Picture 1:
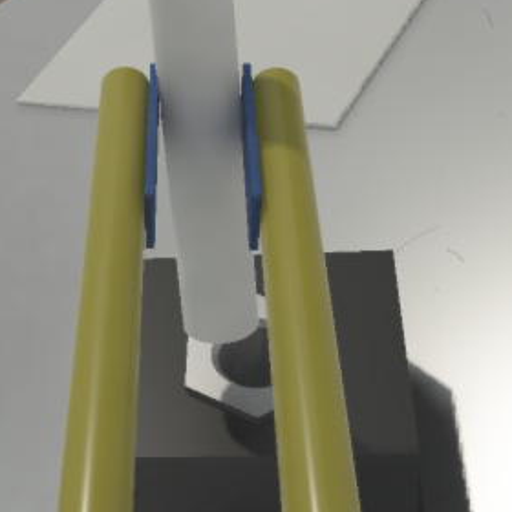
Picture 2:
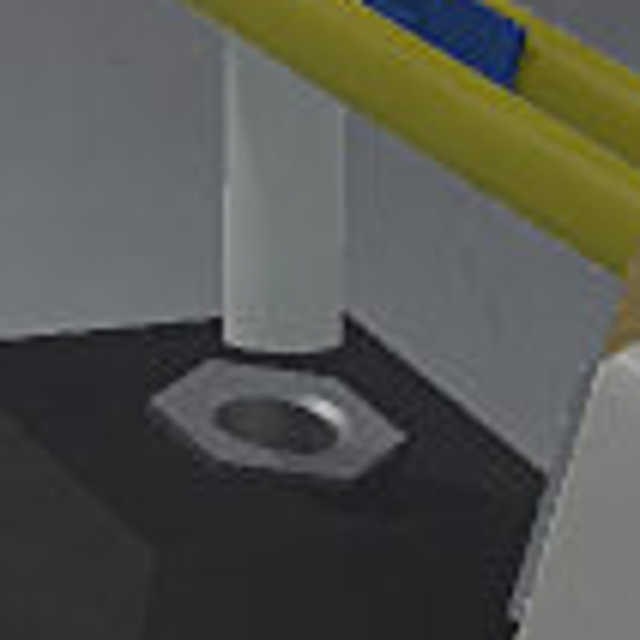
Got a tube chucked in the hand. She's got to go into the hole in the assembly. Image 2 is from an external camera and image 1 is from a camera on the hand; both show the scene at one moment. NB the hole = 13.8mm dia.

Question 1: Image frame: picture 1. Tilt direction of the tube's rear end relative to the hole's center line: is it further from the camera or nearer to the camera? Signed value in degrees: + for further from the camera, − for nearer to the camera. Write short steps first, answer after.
If it were straight, the tube would be seen about 43° from end-on
It's seen about 59° from end-on
Its rear end leans 59 - 43 = 16° further from the camera, so its tip points nearer to the camera
Answer: 16
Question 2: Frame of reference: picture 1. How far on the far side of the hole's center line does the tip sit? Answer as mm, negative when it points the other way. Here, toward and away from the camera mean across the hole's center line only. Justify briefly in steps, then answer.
Picture 1: tip at [221, 323], hole at [256, 352]
Picture 2: tip at [281, 339], hole at [278, 418]
Let g be the gap along the axis, d the offset away from picture 1's camera, and s the offset to the right in picture 1
s ≈ -5.5 mm
In picture 1 it looks 5.1 mm out along the axis: 0.66 g + 0.75 d + 0.02 s = 5.1
In picture 2 it looks 8.2 mm out along the axis: 0.9 g + 0.32 d + 0.3 s = 8.2
Solving: g = 12.3 mm, d = -3.9 mm
Answer: -3.9
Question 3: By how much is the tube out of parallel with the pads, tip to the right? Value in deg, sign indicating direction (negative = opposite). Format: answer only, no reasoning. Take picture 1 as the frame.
6
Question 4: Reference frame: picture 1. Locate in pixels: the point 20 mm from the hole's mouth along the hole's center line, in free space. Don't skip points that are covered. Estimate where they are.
[249, 269]
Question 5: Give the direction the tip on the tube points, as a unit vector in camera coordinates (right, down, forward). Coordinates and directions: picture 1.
[0.11, 0.91, 0.40]
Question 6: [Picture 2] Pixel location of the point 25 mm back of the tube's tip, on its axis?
[286, 103]
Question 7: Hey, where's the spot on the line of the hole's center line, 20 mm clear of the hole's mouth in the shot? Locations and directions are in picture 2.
[312, 252]
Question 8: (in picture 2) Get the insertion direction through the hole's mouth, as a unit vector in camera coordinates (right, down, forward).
[-0.24, 0.85, 0.48]
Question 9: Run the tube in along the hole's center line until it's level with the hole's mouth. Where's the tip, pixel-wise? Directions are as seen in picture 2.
[261, 442]
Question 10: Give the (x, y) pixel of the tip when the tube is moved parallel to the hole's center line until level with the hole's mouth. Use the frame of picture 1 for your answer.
[226, 372]
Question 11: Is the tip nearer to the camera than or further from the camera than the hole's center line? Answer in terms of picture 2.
nearer
